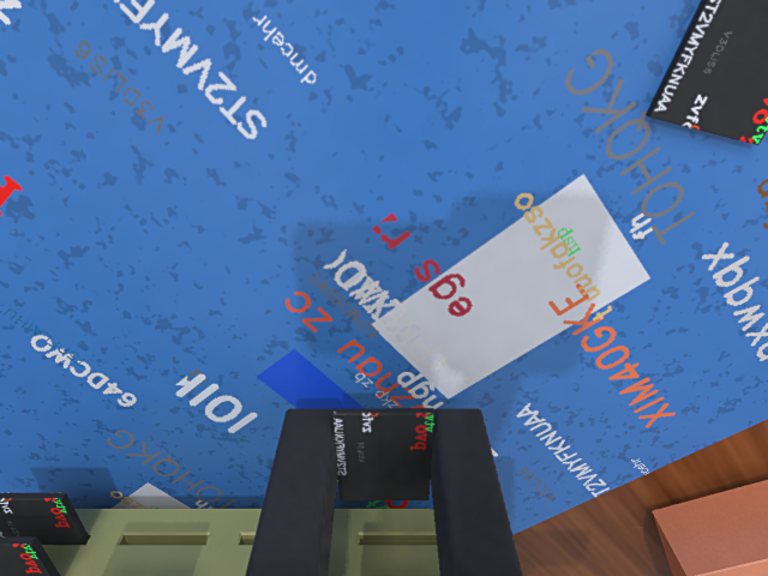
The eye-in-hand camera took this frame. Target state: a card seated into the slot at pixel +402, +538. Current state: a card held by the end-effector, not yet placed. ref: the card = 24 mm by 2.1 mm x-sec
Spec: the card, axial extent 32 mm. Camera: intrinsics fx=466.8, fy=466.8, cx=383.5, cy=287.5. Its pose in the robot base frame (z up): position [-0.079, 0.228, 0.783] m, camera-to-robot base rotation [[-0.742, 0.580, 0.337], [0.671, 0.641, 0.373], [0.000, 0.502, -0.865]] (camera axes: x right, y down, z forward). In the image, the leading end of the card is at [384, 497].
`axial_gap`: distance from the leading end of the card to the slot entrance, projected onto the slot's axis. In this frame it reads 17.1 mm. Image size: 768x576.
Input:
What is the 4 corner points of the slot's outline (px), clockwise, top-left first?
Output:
[359, 534], [444, 534], [445, 543], [358, 543]

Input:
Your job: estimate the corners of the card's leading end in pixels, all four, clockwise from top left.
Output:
[340, 494], [428, 493], [428, 500], [339, 500]

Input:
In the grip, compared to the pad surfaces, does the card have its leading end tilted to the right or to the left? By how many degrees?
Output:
0°

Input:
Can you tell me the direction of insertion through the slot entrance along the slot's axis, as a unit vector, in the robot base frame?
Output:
[0.67, 0.74, 0.00]

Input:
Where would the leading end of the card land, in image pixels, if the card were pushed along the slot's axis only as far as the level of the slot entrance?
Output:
[384, 535]

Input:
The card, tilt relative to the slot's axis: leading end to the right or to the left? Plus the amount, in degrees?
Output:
0°

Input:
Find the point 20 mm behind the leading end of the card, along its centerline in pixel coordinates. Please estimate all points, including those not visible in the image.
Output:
[383, 446]

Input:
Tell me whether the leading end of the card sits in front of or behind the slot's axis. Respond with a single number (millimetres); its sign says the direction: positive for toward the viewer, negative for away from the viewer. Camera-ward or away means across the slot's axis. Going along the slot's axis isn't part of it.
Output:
-0.9

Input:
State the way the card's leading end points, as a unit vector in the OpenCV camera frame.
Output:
[0.00, 0.86, 0.50]
